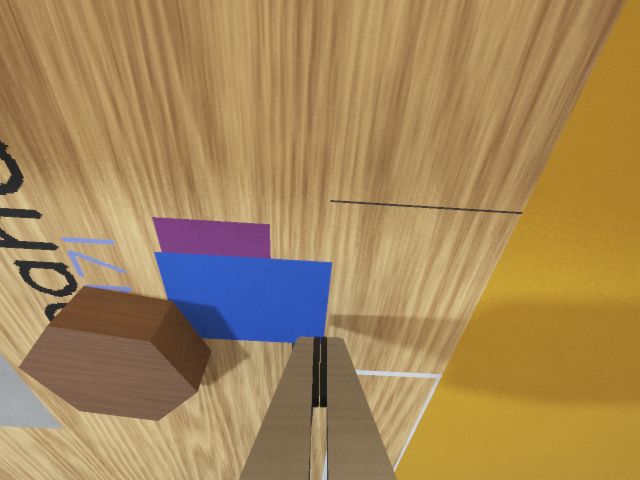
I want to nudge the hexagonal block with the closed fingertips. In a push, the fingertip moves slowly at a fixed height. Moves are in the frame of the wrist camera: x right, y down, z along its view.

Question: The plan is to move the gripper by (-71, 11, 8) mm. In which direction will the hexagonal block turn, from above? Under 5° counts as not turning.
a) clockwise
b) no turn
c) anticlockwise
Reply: b
